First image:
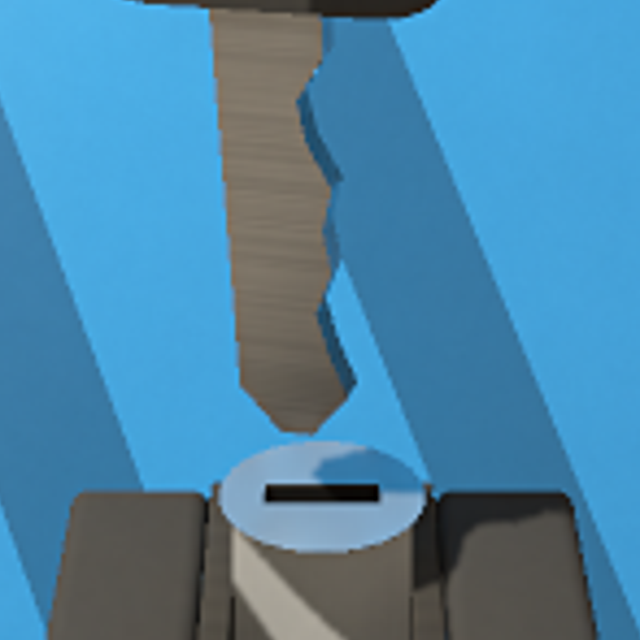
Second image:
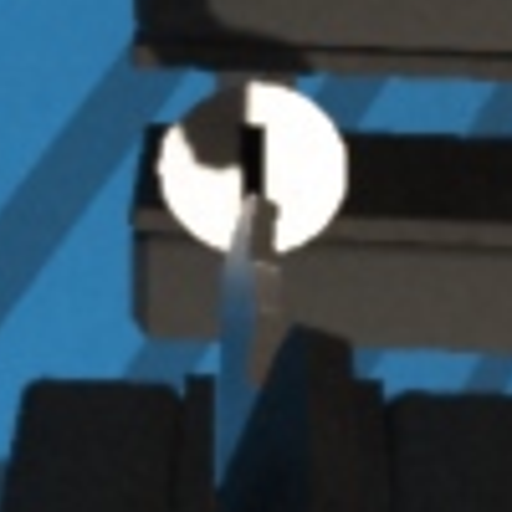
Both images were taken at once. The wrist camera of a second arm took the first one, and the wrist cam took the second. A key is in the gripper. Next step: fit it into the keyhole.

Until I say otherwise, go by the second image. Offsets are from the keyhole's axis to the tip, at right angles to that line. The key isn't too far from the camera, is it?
Yes, it is.
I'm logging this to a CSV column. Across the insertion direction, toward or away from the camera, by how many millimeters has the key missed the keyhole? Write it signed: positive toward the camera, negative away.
-1
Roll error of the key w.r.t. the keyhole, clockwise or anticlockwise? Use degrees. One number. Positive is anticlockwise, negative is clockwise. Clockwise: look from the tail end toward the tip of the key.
-19
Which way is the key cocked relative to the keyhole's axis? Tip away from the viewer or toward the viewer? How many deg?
Toward, 4°
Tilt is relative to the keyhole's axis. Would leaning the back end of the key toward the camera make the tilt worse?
No
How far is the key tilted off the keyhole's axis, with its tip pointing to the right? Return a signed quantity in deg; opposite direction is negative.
-2
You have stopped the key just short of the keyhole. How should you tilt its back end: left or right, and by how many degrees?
Left, 2°
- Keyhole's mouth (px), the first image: (322, 495)
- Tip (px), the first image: (301, 425)
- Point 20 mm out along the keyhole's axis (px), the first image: (322, 208)
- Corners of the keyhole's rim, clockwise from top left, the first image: (264, 485), (379, 485), (380, 504), (263, 504)
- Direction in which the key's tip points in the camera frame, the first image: [0.06, 0.95, 0.30]
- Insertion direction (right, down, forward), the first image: [0.00, 0.96, 0.27]
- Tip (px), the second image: (251, 217)
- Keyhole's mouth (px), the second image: (253, 169)
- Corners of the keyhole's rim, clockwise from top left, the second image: (238, 121), (269, 122), (267, 216), (236, 215)
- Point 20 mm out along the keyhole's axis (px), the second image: (245, 306)
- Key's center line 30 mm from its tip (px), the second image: (254, 475)
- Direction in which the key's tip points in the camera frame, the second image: [0.01, -0.31, 0.95]
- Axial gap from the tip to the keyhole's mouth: 5 mm
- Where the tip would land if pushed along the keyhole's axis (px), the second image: (252, 185)
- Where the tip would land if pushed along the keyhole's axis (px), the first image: (302, 495)
